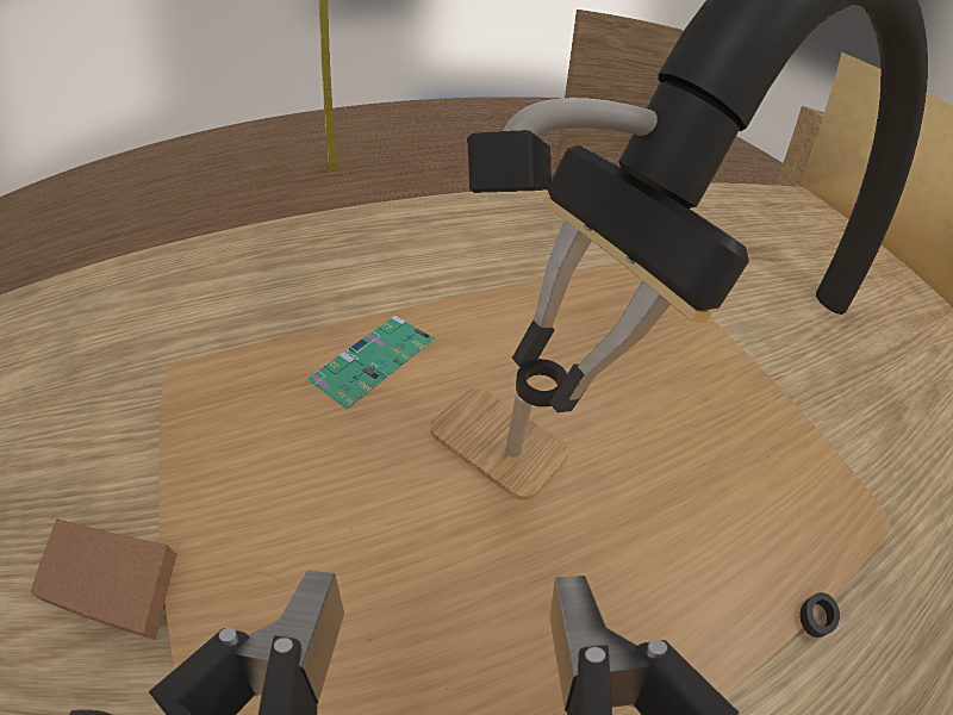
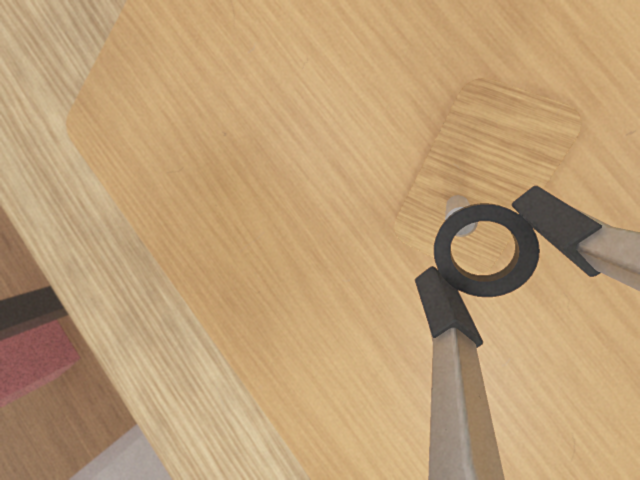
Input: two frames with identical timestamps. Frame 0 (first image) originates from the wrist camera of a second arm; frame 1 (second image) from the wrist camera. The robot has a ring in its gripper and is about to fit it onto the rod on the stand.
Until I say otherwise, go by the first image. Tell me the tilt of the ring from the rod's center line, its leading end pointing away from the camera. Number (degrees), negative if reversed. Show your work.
Leading end at (541, 387)
10 mm back along its center line: (543, 376)
If it were straight, that would be at (543, 376)
The difference has a component of 0.3 px toward the camera
At about 1.18 px/mm, that's 0.3 / 1.18 = 0.3 mm
Its back end leans asin(0.3 / 10) = 2° that way, so its leading end points away from the camera
Answer: 2

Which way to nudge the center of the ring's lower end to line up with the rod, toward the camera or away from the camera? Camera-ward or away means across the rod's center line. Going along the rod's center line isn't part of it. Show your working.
Leading end at (541, 387), rod at (525, 393)
Gap along the axis ≈ 1.0 mm
Pushed straight on, it lands at (541, 388)
Its miss has a component of 8.4 px away from the camera
Scale that way ≈ 1.2 px/mm
Offset = 8.4 / 1.2 = 7.0 mm
Answer: Toward

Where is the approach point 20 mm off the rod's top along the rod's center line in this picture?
(529, 370)

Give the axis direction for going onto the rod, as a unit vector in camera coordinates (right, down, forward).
[-0.06, 0.72, 0.70]

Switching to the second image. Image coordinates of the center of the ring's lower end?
(481, 247)

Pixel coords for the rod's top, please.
(461, 222)

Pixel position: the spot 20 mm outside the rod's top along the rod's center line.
(463, 232)

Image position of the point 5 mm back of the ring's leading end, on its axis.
(482, 249)

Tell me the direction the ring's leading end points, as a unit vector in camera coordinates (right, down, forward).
[0.40, -0.15, 0.91]

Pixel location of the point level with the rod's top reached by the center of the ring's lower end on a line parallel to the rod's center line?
(481, 246)
